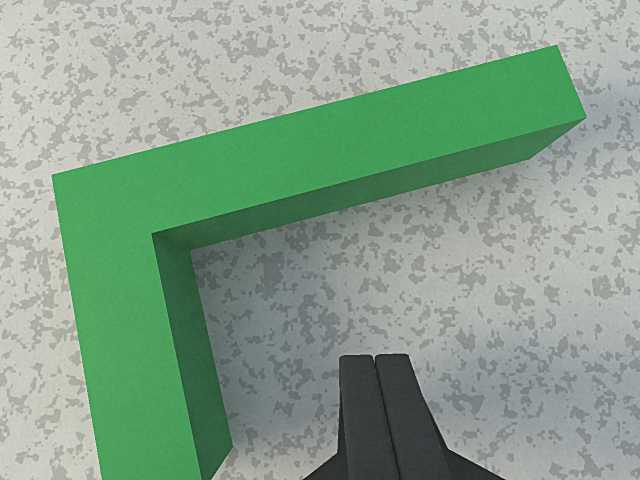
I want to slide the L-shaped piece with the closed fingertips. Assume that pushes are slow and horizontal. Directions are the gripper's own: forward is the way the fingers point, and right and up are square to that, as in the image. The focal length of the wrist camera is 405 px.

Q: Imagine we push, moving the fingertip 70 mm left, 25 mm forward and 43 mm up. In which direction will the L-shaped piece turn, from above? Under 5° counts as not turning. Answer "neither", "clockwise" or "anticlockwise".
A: clockwise

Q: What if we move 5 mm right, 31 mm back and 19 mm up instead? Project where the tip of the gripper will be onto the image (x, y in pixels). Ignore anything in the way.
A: (450, 448)

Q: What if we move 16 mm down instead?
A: (371, 453)
